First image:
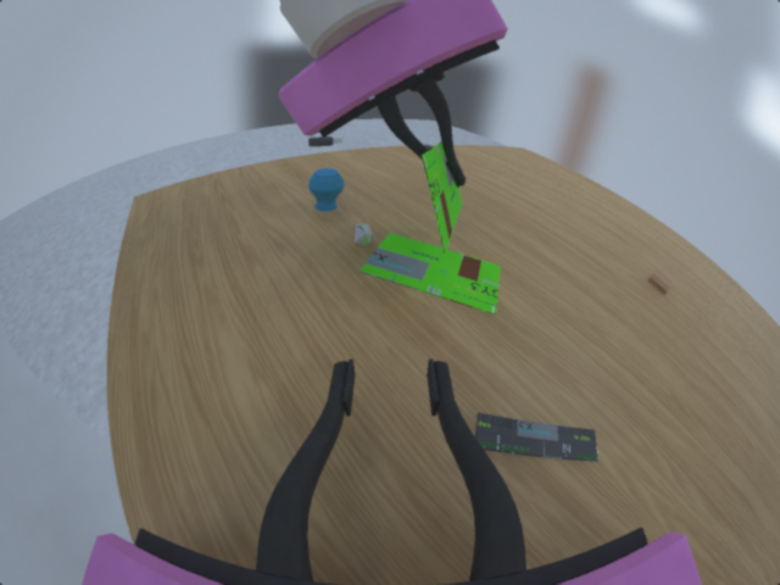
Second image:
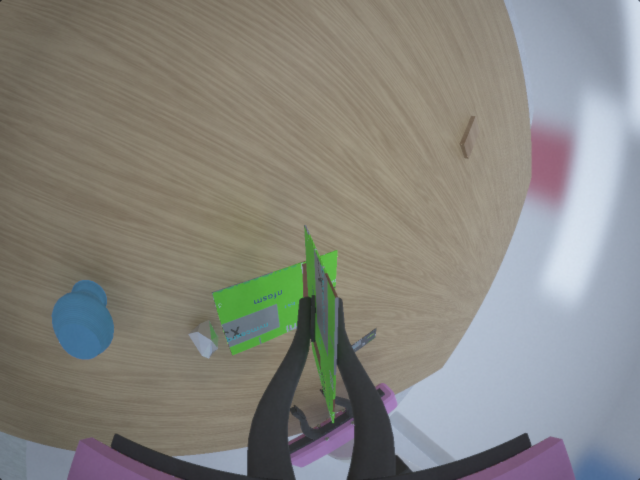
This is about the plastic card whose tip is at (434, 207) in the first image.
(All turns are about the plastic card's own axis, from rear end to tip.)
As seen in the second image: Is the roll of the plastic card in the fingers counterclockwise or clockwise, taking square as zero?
counterclockwise

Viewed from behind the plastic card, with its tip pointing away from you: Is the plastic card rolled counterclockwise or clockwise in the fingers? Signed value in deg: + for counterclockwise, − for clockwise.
12

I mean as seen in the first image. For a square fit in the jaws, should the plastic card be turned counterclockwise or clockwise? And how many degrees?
12 deg counterclockwise

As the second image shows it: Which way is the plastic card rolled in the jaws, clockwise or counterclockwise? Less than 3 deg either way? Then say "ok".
counterclockwise
